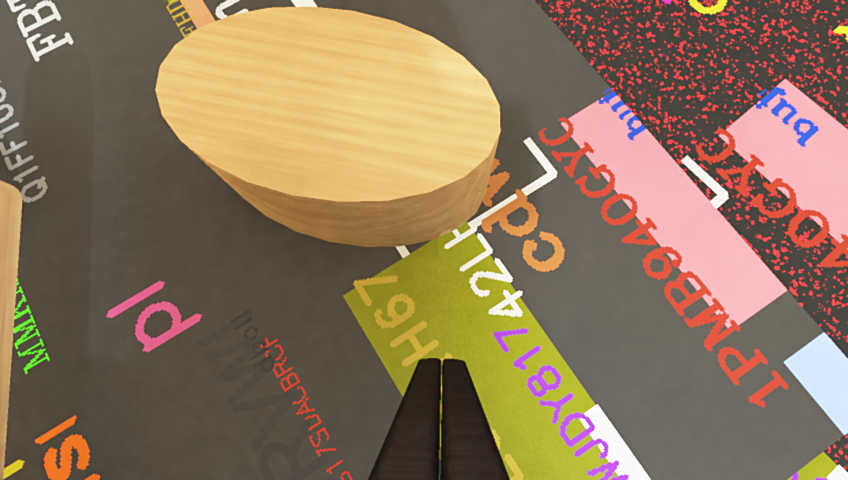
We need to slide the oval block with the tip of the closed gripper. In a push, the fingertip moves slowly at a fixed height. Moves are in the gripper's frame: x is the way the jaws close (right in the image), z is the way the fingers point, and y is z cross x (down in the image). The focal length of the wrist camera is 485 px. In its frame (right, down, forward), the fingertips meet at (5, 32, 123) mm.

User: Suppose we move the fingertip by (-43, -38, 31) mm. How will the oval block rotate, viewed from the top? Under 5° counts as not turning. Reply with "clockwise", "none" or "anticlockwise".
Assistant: clockwise

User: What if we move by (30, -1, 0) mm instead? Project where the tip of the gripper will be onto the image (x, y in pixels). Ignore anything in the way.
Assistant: (562, 366)

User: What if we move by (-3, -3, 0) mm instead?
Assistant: (432, 354)
